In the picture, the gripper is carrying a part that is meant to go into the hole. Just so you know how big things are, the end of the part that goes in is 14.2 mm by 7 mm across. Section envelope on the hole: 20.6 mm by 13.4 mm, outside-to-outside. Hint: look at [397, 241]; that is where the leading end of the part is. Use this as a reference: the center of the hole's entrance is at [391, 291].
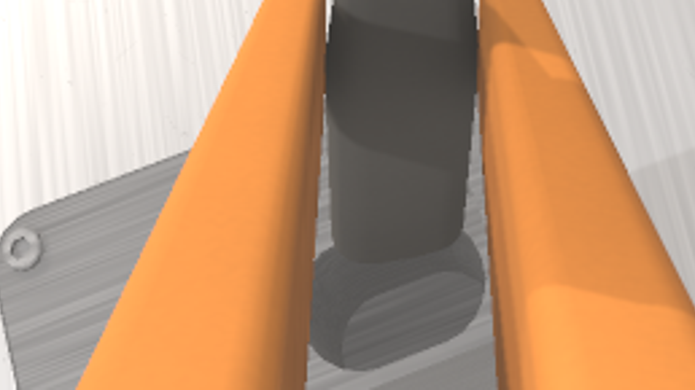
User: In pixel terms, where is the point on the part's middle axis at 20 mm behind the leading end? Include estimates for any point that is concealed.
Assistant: [399, 155]
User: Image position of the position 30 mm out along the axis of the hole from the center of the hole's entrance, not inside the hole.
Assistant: [355, 236]
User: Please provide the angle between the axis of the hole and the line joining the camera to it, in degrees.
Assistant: 11
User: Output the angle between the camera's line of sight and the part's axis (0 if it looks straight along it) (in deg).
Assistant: 24
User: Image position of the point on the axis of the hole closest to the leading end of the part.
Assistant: [389, 288]
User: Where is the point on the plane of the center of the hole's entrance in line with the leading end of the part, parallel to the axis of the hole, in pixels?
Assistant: [398, 244]
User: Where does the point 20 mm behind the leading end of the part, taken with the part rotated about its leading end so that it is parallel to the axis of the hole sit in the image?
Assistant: [374, 201]
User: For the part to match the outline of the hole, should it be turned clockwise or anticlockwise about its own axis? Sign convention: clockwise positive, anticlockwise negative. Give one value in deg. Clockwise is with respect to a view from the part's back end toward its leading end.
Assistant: -8
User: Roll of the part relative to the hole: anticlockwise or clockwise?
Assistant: clockwise
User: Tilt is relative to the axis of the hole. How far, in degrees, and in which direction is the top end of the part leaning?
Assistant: 7° to the right
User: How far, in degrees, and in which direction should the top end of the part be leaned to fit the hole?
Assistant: 7° to the left
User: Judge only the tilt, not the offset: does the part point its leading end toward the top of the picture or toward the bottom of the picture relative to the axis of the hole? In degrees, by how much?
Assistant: 13 deg down
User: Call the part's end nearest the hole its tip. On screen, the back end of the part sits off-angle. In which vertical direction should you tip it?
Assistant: Down
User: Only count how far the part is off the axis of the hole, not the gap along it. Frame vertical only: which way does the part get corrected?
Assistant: Toward the bottom
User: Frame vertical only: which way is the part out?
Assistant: Toward the top
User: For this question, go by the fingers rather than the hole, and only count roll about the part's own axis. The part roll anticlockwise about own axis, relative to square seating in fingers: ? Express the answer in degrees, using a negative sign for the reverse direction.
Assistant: 12
